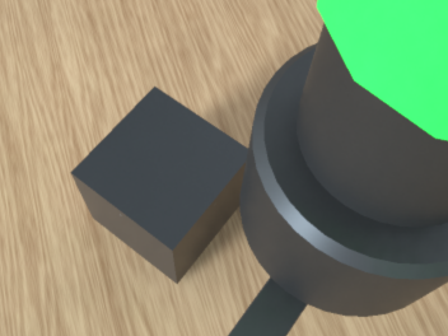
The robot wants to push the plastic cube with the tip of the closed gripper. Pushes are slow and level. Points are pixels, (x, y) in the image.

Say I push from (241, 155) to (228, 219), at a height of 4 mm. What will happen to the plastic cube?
It slides, and turns clockwise by about 25° (seen from above).
